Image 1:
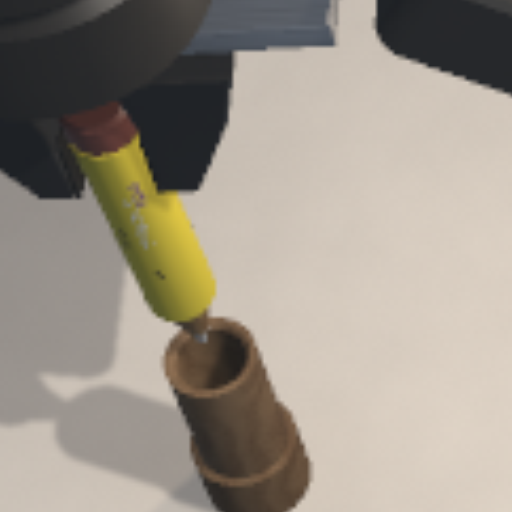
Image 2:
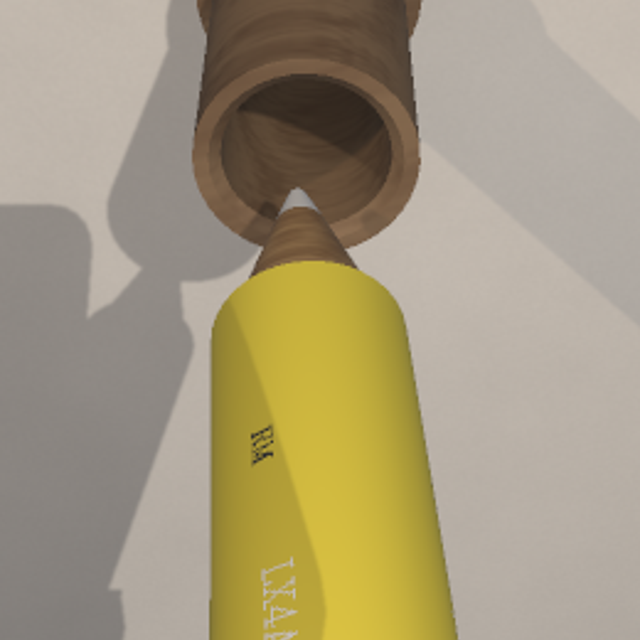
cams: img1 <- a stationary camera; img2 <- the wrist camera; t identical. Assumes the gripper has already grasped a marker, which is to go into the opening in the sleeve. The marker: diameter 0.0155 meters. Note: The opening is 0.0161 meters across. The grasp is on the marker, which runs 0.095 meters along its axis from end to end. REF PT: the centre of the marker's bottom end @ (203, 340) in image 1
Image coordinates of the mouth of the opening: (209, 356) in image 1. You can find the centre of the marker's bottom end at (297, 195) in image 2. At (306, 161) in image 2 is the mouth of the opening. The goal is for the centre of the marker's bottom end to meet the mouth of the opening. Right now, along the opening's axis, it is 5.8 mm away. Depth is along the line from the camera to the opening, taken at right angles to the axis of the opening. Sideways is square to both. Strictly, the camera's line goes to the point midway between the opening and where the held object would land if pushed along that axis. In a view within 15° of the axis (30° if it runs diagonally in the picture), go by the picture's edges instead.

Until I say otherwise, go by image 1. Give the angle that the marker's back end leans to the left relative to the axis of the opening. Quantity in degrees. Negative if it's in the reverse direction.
1
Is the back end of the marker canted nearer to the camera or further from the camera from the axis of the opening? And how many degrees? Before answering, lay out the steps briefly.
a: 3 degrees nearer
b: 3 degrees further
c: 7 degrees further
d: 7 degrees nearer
Leading end at (203, 340)
50 mm back along its center line: (148, 221)
If it were straight, that would be at (150, 210)
The difference has a component of 9.6 px nearer to the camera
At about 3.8 px/mm, that's 9.6 / 3.8 = 2.5 mm
Its back end leans asin(2.5 / 50) = 3° that way, so its leading end points further from the camera
=> a
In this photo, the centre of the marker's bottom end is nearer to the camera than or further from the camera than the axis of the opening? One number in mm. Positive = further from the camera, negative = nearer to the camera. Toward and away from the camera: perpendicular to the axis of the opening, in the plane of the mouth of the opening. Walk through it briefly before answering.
Image 1: leading end at (203, 340), opening at (209, 356)
Image 2: leading end at (297, 195), opening at (306, 161)
Let g be the gap along the axis, d the offset away from image 1's camera, and s the offset to the right in image 1
s ≈ 0.1 mm
In image 1 it looks 4.0 mm out along the axis: 0.58 g + 0.82 d = 4.0
In image 2 it looks -0.8 mm across the axis (right is positive): -0.91 d - 0.42 s = -0.8
Solving: g = 5.7 mm, d = 0.8 mm
=> 0.8
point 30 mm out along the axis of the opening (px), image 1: (179, 282)
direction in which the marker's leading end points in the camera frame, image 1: [0.10, 0.46, 0.88]
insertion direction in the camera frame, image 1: [0.09, 0.51, 0.85]
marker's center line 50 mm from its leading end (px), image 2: (331, 613)
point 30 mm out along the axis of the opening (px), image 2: (303, 360)
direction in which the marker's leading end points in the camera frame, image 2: [-0.08, -0.57, 0.81]
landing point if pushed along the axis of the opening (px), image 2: (298, 162)
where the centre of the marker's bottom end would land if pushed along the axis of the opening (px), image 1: (209, 354)
